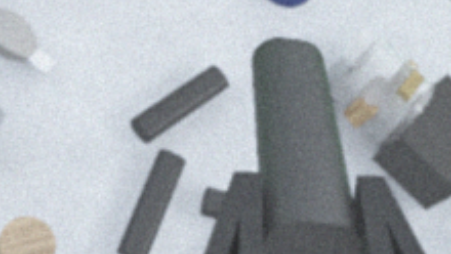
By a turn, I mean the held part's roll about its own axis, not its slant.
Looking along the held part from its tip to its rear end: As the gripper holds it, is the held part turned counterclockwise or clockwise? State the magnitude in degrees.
7° counterclockwise

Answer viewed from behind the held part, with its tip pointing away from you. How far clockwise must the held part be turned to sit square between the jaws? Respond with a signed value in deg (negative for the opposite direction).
-7

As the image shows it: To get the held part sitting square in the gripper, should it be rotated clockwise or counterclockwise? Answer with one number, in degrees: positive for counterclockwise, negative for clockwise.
7
